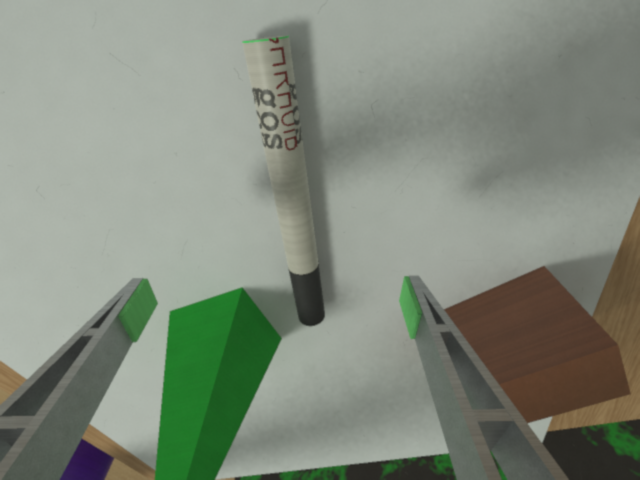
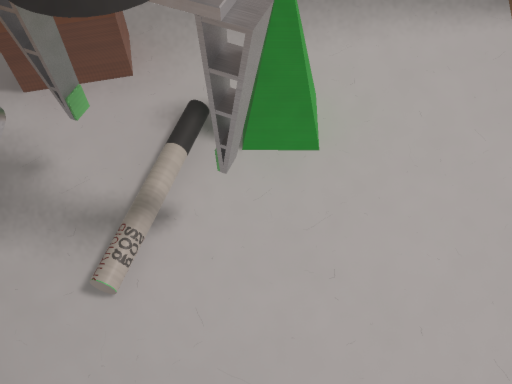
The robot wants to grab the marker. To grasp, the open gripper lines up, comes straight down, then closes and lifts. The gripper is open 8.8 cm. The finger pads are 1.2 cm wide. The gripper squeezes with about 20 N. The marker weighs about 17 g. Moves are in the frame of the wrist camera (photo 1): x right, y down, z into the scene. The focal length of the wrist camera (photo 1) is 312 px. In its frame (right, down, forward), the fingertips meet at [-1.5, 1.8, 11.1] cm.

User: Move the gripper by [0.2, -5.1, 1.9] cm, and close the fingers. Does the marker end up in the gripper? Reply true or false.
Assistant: true
